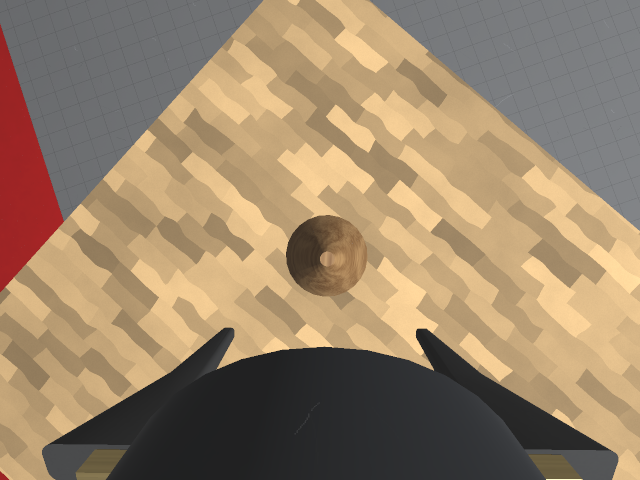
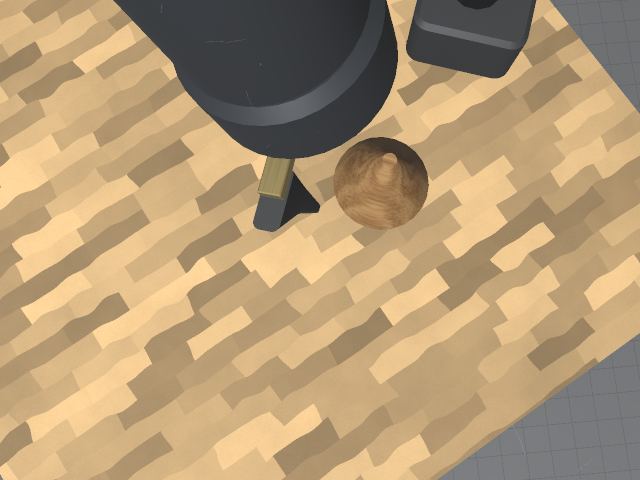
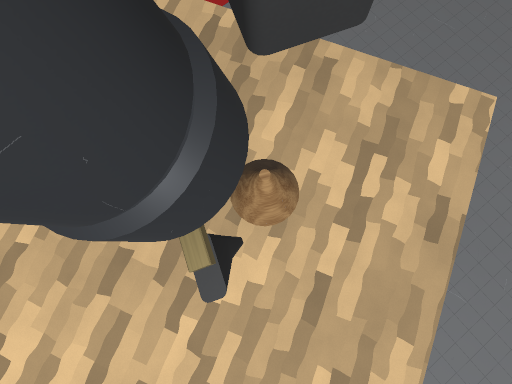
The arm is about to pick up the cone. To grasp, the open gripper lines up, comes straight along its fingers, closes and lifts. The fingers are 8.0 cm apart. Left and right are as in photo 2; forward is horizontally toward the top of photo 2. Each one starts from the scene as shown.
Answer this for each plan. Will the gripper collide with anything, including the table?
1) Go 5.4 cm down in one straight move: No.
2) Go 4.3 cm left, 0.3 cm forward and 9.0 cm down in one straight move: Yes.
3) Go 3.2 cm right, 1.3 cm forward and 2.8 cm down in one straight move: No.
